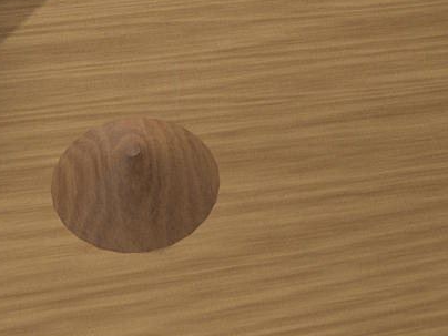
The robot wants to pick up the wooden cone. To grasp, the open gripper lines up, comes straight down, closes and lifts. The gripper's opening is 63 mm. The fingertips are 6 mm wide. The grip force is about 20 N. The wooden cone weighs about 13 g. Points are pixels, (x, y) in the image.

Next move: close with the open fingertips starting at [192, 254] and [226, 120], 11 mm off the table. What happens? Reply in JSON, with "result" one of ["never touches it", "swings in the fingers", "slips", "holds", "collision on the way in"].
{"result": "never touches it"}
